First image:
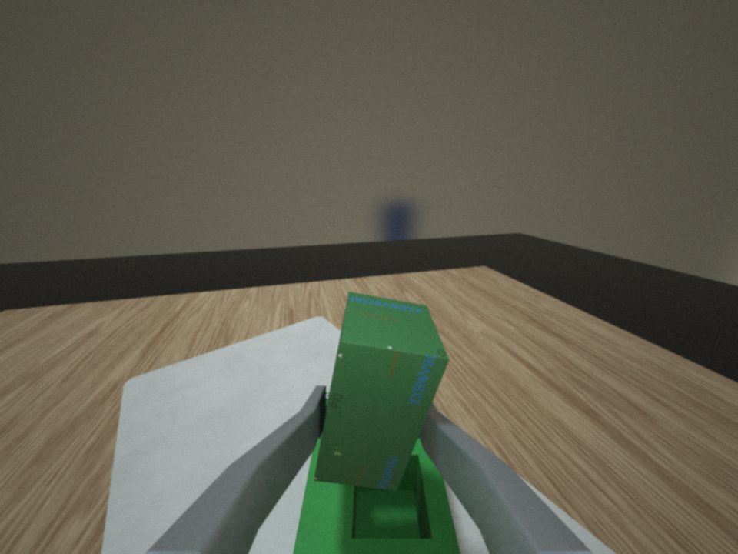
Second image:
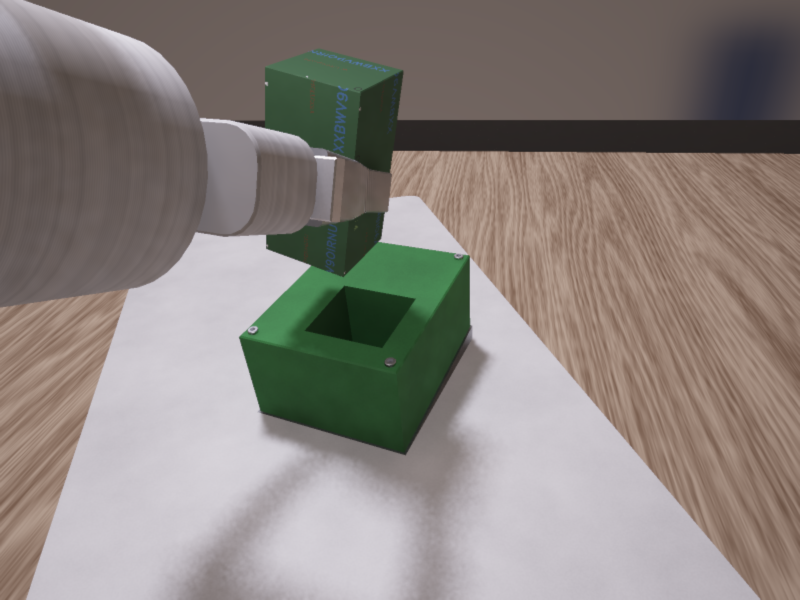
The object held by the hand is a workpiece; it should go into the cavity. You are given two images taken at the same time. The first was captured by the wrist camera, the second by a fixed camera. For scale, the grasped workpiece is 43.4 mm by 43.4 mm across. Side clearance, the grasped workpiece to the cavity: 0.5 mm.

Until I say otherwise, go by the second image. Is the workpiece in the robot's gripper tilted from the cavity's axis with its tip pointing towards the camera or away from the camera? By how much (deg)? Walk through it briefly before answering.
If it were straight, the workpiece would be seen about 62° from end-on
It's seen about 58° from end-on
Its tail end leans 62 - 58 = 4° towards the camera, so its tip points away from the camera
Final answer: 4° away

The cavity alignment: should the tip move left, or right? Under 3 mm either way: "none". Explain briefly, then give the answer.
Tip at (325, 244), cavity at (361, 314)
Gap along the axis ≈ 35.8 mm
Pushed straight in, it lands at (335, 301)
Its miss has a component of 24.3 px left
Scale that way ≈ 1.86 px/mm
Offset = 24.3 / 1.86 = 13.1 mm
Final answer: right

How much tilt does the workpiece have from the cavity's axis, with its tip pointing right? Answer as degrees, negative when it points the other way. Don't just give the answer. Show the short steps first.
Tip at (325, 244)
50 mm back along its center line: (332, 152)
If it were straight, that would be at (310, 150)
The difference has a component of 21.0 px right
At about 2.16 px/mm, that's 21.0 / 2.16 = 9.7 mm
Its tail end leans asin(9.7 / 50) = 11° that way, so its tip points left
Final answer: -11

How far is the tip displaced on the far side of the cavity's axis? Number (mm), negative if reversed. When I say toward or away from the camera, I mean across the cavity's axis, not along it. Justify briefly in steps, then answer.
The second image: tip at (325, 244), cavity at (361, 314)
The first image: tip at (357, 445), cavity at (389, 491)
Let g be the gap along the axis, d the offset away from the second image's camera, and s the offset to the right in the second image
s ≈ -13.1 mm
In the second image it looks 38.2 mm out along the axis: 0.81 g + 0.58 d + 0.02 s = 38.2
In the first image it looks -20.4 mm across the axis (right is positive): -0.65 d + 0.76 s = -20.4
Solving: g = 36.0 mm, d = 16.1 mm
Final answer: 16.1

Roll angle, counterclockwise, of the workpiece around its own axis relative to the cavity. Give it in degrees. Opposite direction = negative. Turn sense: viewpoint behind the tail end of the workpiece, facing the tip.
0

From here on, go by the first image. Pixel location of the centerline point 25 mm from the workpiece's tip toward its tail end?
(365, 415)

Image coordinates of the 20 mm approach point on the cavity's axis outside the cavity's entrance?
(390, 473)

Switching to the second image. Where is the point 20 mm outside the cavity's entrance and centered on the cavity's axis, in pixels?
(357, 282)

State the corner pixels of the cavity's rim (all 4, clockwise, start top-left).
(344, 285), (416, 298), (382, 348), (304, 330)

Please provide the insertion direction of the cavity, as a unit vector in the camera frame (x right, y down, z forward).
[0.07, 0.82, 0.57]

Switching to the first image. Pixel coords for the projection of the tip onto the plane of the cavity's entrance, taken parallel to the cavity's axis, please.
(358, 479)
